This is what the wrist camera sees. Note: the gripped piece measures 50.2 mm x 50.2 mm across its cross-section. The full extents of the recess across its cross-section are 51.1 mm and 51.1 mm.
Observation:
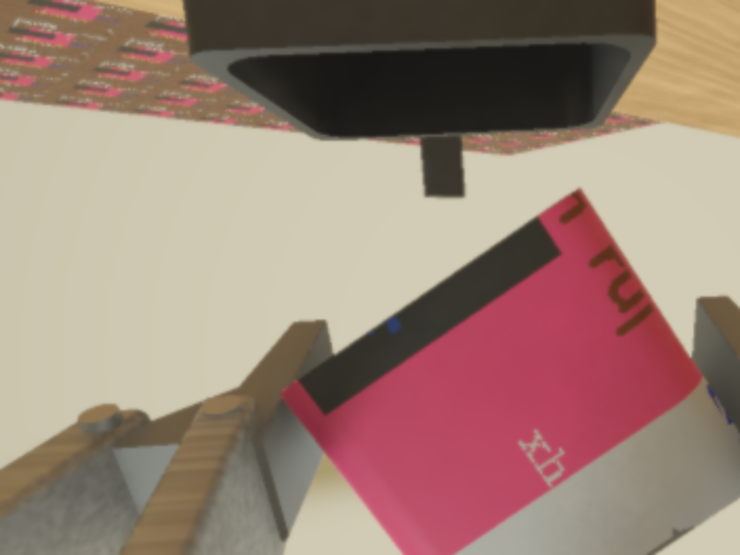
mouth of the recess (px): [447, 101]
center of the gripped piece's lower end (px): [443, 286]
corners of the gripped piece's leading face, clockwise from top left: [264, 402], [586, 181], [558, 212], [355, 351]
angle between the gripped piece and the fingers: 73.2°
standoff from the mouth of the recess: 28.7 mm
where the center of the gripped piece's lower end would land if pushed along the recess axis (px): [429, 105]
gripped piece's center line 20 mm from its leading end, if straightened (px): [453, 404]
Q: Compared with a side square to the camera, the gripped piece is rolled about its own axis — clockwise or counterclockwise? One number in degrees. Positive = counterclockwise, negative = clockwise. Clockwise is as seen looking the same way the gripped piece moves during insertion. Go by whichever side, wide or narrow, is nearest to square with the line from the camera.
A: 5.8
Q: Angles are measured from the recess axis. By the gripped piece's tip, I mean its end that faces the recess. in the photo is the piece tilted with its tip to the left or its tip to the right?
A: left
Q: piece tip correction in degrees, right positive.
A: 30.7
